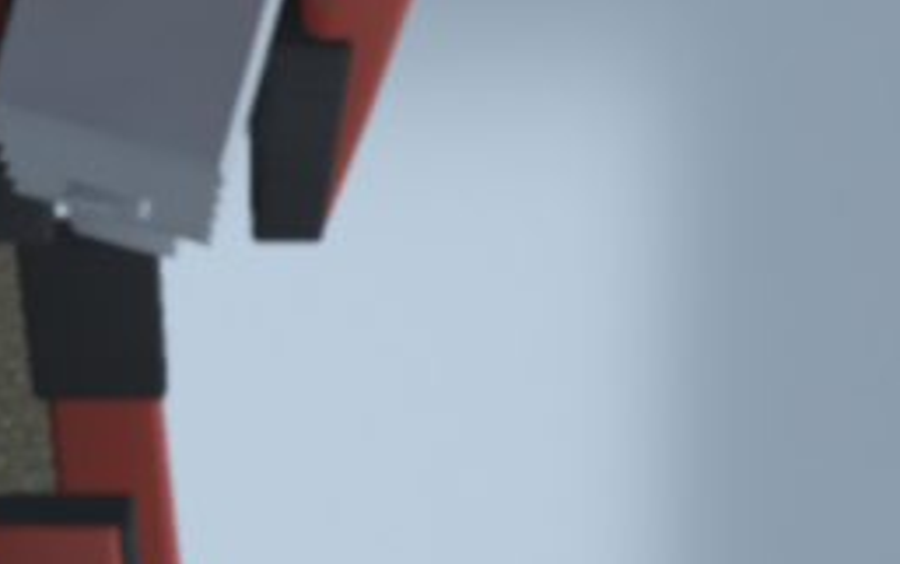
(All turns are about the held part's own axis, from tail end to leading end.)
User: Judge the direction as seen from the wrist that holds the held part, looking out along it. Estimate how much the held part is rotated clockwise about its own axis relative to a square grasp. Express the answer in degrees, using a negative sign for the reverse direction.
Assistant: 16
